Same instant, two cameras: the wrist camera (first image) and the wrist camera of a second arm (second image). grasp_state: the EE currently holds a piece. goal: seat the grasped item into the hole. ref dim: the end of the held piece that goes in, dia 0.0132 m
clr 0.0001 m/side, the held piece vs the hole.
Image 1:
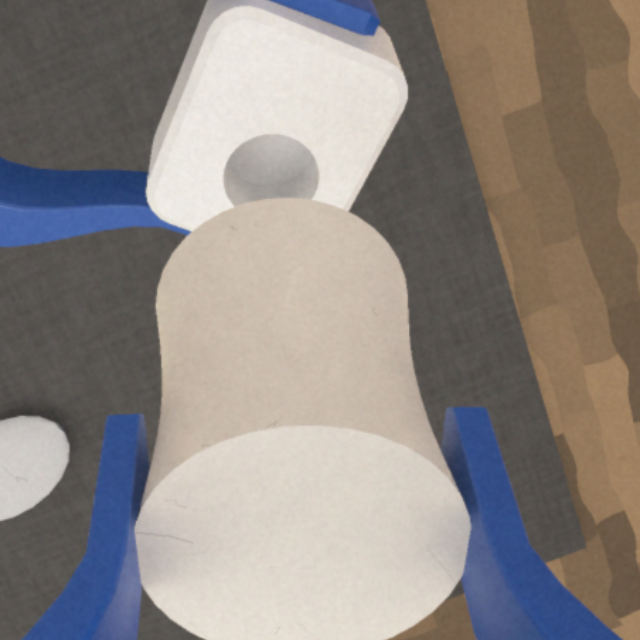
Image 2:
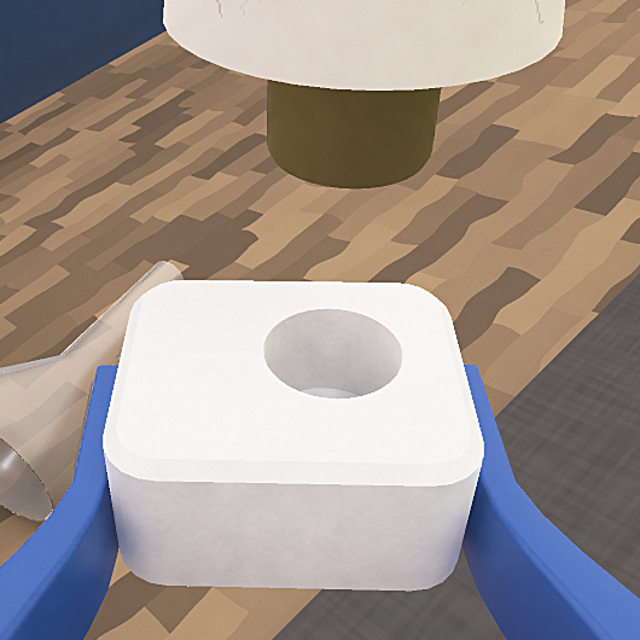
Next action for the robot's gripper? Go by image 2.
It's lined up and straight, so push it straight in.
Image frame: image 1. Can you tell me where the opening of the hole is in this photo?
(271, 178)
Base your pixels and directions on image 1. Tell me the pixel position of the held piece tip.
(277, 258)
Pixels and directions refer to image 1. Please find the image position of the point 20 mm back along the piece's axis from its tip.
(285, 357)
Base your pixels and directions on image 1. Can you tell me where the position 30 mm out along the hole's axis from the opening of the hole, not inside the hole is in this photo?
(280, 299)
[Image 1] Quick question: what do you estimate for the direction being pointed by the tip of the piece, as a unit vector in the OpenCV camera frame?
[0.01, -0.60, 0.80]
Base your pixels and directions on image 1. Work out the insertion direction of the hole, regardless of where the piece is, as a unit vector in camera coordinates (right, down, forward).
[0.01, -0.60, 0.80]
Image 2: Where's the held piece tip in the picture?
(348, 150)
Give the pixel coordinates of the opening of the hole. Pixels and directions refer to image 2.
(332, 350)
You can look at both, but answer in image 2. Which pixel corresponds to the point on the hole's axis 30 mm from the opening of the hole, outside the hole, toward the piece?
(356, 42)
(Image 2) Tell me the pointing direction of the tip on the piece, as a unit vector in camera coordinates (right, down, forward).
[0.00, 0.78, 0.62]
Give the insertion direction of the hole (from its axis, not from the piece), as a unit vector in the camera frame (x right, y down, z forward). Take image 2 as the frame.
[0.00, 0.78, 0.62]
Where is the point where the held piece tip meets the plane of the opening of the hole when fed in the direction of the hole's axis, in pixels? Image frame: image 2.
(332, 350)
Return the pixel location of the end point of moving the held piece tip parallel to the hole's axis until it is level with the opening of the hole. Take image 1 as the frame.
(271, 178)
